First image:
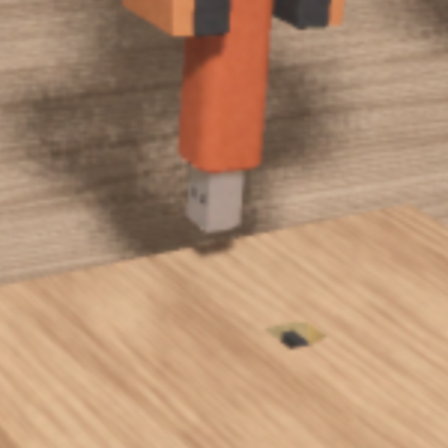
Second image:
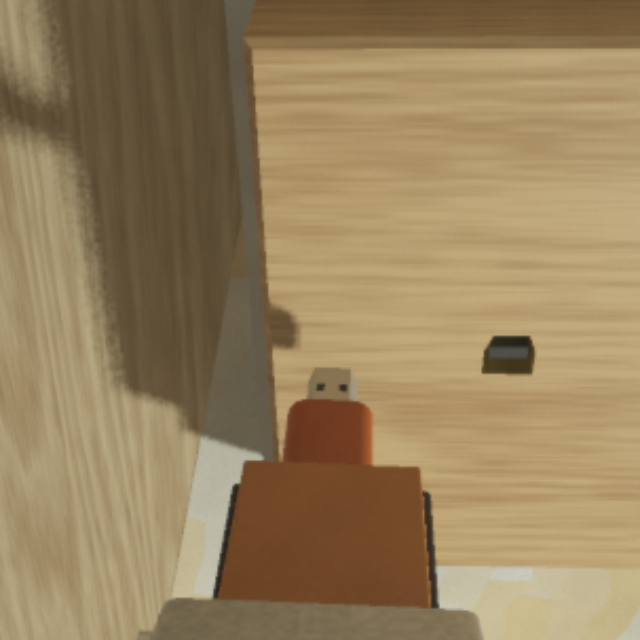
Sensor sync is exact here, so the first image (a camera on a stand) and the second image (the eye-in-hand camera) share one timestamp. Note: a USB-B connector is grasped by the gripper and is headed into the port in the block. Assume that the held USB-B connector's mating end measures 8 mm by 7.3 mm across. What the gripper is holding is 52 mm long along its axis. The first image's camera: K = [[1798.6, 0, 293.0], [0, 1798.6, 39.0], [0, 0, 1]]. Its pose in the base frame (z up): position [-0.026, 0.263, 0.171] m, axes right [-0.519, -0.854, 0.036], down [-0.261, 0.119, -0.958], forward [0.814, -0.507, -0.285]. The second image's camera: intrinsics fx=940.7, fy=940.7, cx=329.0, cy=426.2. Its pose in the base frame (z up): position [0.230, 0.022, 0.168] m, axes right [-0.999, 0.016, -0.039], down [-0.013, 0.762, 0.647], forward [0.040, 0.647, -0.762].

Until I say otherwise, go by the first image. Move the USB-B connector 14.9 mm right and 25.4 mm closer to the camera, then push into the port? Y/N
No. Swing the USB-B connector's rear end 2 deg left, pivoting on its tip. Then make that move, and guide it straight in.
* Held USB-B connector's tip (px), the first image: (214, 223)
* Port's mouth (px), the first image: (297, 334)
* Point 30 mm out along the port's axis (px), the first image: (304, 166)
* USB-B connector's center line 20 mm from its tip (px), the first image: (221, 117)
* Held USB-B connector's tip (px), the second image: (332, 385)
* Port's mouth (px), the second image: (509, 355)
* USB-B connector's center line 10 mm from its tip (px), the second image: (330, 423)
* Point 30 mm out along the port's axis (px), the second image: (531, 477)
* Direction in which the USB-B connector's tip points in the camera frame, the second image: [0.04, -0.61, 0.79]
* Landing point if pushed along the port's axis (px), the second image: (334, 352)
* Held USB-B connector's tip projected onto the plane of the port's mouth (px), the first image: (213, 269)
